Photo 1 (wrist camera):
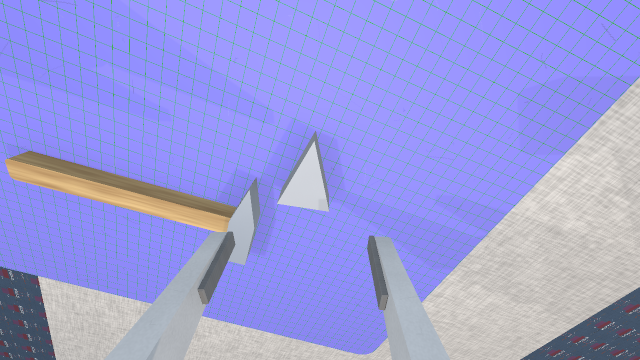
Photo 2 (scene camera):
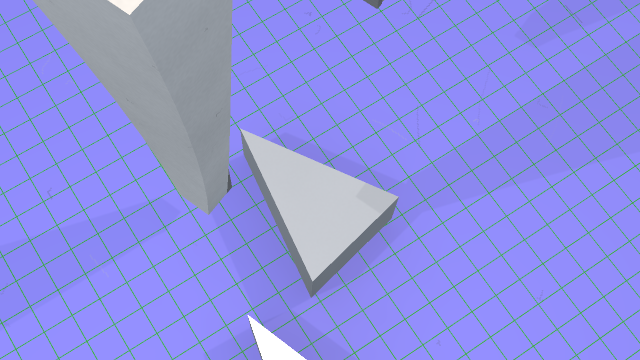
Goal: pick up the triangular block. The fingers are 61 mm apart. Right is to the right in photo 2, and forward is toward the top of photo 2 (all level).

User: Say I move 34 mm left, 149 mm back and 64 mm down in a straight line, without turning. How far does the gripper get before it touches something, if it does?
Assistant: All the way
